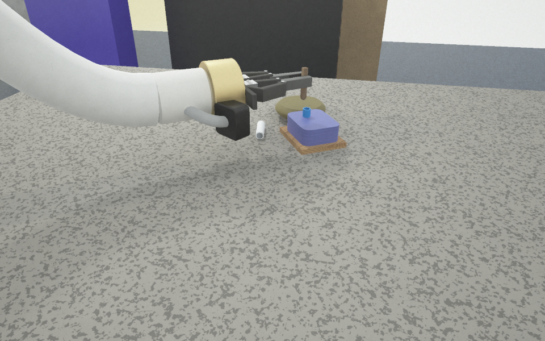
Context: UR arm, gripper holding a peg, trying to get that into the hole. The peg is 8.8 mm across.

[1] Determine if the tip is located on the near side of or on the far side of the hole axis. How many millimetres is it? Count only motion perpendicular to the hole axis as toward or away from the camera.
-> Hard to tell from this view: somewhere between 15.0 mm to the near side and 2.0 mm to the far side. A closer look or another angle would help.

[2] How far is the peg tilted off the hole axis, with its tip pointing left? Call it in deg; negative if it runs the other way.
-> 0

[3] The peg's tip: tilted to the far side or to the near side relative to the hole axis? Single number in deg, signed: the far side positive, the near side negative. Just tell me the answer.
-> -7

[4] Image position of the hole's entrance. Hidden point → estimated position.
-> (306, 108)

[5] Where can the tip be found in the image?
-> (303, 99)

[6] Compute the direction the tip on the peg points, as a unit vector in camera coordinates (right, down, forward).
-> [-0.02, 0.92, 0.39]

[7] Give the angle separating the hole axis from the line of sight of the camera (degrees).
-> 69°

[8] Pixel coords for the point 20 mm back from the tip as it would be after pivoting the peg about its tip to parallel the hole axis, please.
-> (303, 86)

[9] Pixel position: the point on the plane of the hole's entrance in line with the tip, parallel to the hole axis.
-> (302, 110)
